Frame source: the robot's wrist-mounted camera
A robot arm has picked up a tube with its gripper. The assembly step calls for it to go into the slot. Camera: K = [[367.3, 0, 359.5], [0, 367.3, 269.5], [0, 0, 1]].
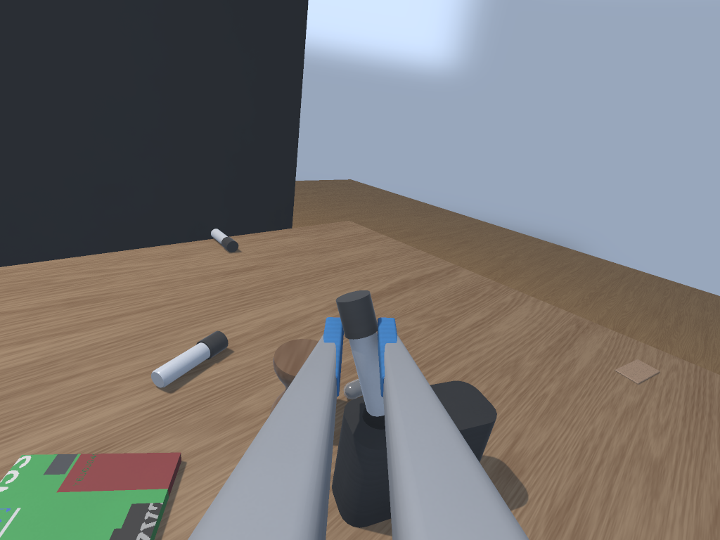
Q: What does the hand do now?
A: Tilt the tube's top 23 degrees right and 8 degrees to the near side, pivoting on its tip. Shift the tube 2.4 mm to the far side. Then guide it straight in.
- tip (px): [380, 408]
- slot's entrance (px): [378, 416]
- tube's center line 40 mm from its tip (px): [358, 318]
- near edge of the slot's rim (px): [375, 428]
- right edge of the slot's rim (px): [394, 420]
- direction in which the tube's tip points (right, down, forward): [0.23, 0.95, 0.19]
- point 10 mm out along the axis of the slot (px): [382, 398]
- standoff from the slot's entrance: 6.5 mm
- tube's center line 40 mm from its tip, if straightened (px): [398, 326]
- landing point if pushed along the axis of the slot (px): [378, 420]
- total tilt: 24 degrees
